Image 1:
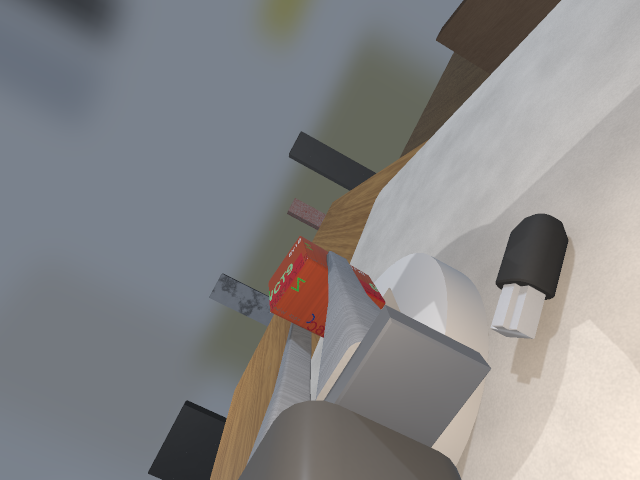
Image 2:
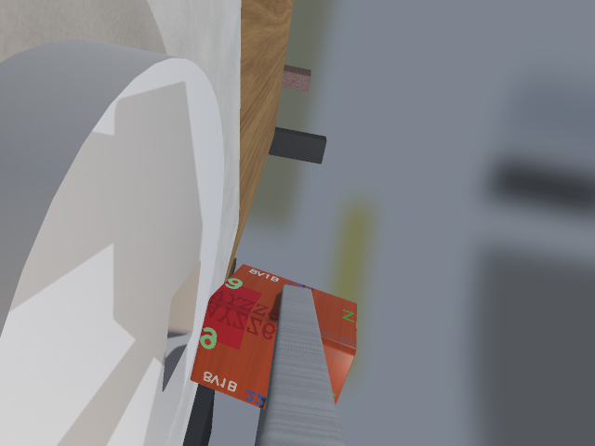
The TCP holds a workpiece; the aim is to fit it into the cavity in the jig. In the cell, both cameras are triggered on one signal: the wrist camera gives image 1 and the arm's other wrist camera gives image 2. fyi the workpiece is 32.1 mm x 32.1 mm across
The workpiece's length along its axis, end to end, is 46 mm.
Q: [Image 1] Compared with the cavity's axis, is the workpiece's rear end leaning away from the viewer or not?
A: No

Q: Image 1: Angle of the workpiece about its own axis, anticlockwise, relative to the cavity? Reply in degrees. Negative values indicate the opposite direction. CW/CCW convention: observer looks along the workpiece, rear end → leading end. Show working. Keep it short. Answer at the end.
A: Across its leading end, its midline runs from (341, 333) to (376, 287)
Matched to the cavity, that would run from (341, 332) to (376, 287)
So it's rolled about 1° anticlockwise
So: +1

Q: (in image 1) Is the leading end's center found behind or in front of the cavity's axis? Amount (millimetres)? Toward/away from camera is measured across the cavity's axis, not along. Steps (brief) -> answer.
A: Image 1: leading end at (358, 310), cavity at (378, 324)
Image 2: leading end at (219, 317), cavity at (183, 319)
Let g be the gap along the axis, d the offset away from image 1's camera, and s the offset downward in image 1
s ≈ -1.7 mm
In image 1 it looks 12.2 mm out along the axis: 0.94 g + 0.35 d = 12.2
In image 2 it looks -2.7 mm across the axis (down is positive): -0.82 d - 0.58 s = -2.7
Solving: g = 11.3 mm, d = 4.5 mm
So: 4.5 mm behind
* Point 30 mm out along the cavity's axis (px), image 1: (328, 298)
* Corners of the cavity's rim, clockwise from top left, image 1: (389, 286), (401, 313), (365, 367), (359, 332)
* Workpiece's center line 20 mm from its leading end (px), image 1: (328, 294)
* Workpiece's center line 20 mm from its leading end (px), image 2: (271, 336)
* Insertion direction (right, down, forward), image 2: [-0.98, -0.17, -0.06]
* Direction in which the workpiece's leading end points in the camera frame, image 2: [-0.94, -0.31, 0.11]
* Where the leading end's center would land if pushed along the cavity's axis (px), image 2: (187, 312)
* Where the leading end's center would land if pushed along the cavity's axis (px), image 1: (377, 320)
